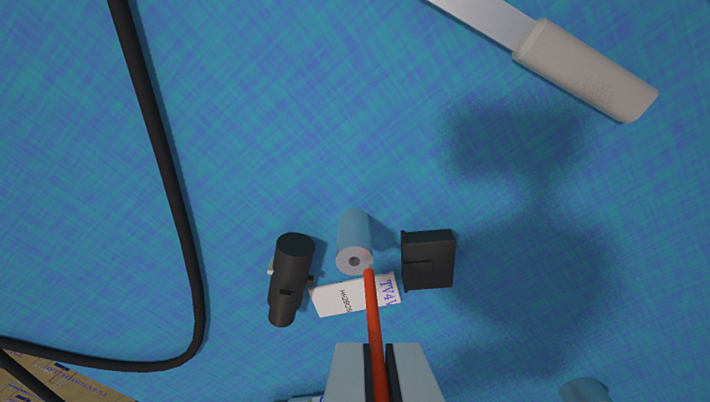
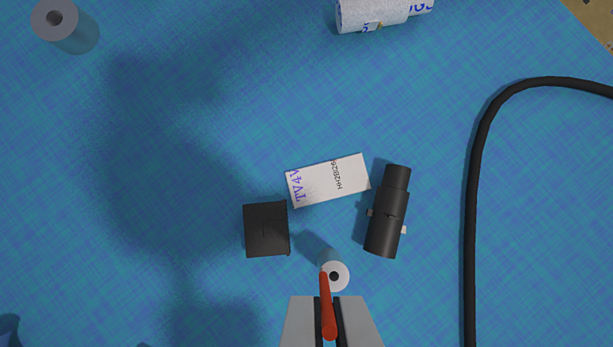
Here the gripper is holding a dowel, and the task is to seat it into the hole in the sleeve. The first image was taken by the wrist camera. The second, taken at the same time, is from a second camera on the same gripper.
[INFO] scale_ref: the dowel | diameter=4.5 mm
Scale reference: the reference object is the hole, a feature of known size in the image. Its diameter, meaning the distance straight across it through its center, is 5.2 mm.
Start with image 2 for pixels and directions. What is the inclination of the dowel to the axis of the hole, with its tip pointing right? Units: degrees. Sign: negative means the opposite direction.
1
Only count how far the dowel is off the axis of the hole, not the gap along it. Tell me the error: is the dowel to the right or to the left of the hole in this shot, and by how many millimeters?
To the left, 5.4 millimeters
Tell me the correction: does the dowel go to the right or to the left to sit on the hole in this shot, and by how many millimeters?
To the right, 5.4 millimeters
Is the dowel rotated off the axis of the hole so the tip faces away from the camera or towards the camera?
Away
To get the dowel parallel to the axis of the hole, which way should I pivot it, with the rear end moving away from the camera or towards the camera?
Away
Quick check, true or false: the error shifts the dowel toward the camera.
True
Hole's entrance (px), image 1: (354, 261)
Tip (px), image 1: (368, 272)
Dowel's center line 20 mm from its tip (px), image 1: (372, 311)
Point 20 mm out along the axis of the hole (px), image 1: (354, 296)
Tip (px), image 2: (323, 275)
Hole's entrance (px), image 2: (334, 276)
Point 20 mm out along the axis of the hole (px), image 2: (338, 290)
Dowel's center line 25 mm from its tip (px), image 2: (325, 293)
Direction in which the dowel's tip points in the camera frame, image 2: [0.03, 0.10, 0.99]
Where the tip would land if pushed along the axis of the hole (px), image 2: (322, 272)
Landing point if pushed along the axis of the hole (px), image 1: (368, 264)
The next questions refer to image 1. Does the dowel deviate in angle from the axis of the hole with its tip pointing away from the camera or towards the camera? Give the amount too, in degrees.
2° towards
